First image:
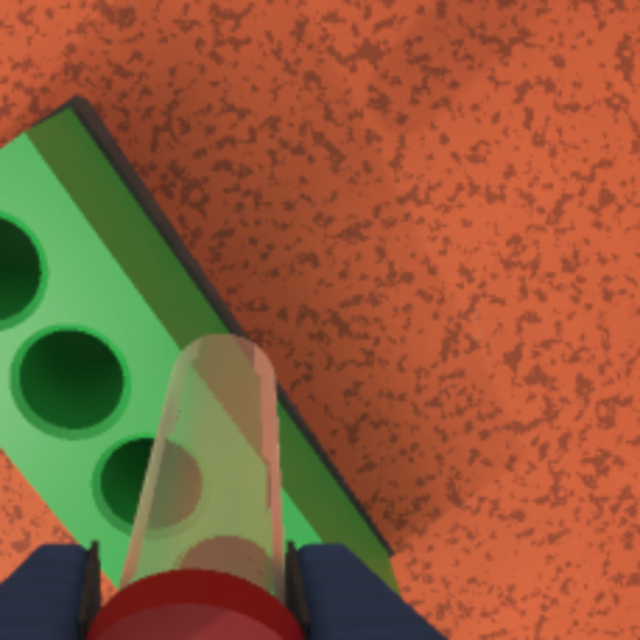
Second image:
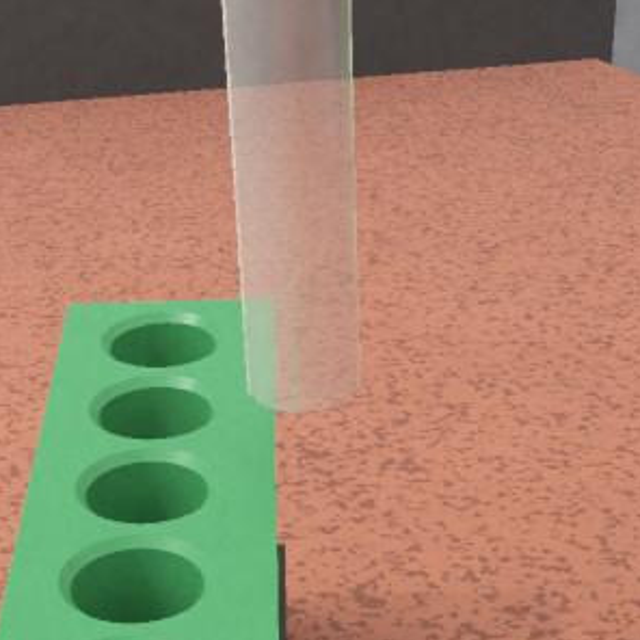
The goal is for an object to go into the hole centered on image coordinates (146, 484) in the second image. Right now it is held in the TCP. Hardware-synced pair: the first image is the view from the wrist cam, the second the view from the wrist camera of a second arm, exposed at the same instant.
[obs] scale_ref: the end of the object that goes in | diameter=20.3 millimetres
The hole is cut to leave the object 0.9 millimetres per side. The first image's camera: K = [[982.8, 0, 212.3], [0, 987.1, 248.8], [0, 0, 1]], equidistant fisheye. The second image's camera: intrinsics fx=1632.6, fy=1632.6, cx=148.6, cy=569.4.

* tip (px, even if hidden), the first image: [223, 381]
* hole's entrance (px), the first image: [151, 487]
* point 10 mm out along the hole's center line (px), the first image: [148, 509]
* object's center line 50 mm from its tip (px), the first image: [212, 497]
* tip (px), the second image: [304, 390]
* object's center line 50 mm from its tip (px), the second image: [291, 118]
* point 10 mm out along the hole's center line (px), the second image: [143, 435]
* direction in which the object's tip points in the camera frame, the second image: [0.09, 0.84, 0.54]
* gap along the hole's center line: 10 mm
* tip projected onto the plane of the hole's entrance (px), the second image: [304, 440]
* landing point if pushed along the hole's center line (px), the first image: [222, 364]
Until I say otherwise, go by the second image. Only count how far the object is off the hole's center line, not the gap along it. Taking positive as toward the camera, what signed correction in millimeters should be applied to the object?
+14 mm
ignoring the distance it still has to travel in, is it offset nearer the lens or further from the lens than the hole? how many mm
further from the lens, 14 mm
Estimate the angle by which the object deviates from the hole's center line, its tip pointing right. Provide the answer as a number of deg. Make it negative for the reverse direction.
2
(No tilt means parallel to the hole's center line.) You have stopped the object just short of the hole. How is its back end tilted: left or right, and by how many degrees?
Left, 2°
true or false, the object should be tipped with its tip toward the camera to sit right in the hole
false
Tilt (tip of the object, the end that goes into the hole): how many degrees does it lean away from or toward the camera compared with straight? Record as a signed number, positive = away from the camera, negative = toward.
-2°
